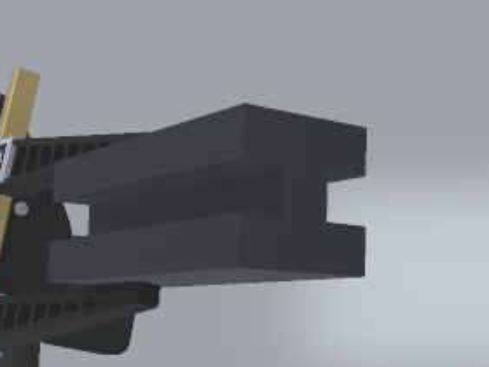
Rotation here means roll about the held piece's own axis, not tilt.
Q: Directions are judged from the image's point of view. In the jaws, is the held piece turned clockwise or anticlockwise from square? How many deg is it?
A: anticlockwise, 9 degrees
